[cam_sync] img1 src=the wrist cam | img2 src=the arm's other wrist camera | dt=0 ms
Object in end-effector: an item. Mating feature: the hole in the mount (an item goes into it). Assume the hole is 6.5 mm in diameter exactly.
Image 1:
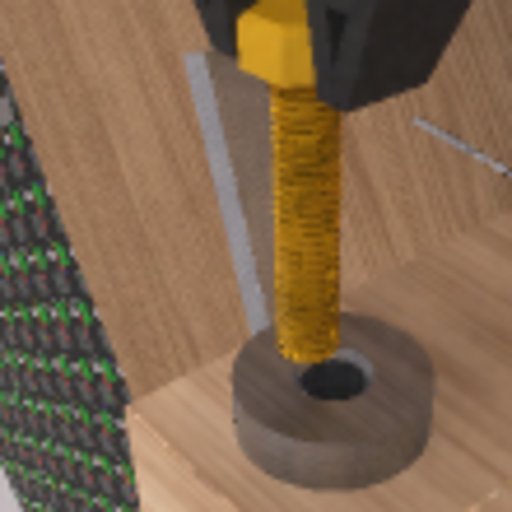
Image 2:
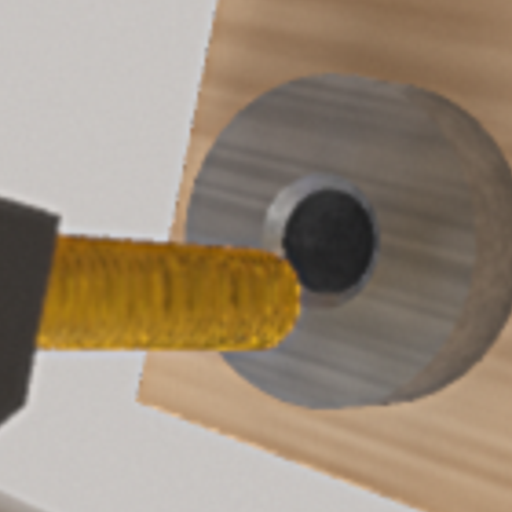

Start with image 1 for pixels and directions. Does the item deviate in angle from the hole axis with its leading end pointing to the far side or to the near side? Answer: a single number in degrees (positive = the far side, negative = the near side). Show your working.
If it were straight, the item would be seen about 51° from end-on
It's seen about 53° from end-on
Its rear end leans 53 - 51 = 2° to the far side, so its leading end points to the near side
Answer: -2
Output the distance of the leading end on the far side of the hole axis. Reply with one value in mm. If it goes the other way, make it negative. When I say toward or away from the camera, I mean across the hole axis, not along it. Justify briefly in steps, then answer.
Image 1: leading end at [307, 346], hole at [333, 373]
Image 2: leading end at [260, 299], hole at [319, 241]
Let g be the gap along the axis, d the offset away from image 1's camera, and s the offset to the right in image 1
s ≈ -2.4 mm
In image 1 it looks 2.5 mm out along the axis: 0.76 g + 0.65 d + 0.01 s = 2.5
In image 2 it looks 3.5 mm across the axis (down is positive): -0.79 d - 0.61 s = 3.5
Solving: g = 5.5 mm, d = -2.6 mm
Answer: -2.6
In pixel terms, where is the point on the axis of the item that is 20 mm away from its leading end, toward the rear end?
[307, 153]
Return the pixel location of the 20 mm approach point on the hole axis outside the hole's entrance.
[335, 198]
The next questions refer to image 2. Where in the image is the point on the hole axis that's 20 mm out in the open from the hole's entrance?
[109, 233]
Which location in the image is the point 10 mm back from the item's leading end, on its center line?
[151, 295]
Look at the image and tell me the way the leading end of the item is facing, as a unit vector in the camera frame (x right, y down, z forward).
[0.70, 0.04, 0.71]
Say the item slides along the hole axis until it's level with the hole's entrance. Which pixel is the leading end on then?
[311, 299]
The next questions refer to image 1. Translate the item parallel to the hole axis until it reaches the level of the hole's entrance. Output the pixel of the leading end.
[308, 389]
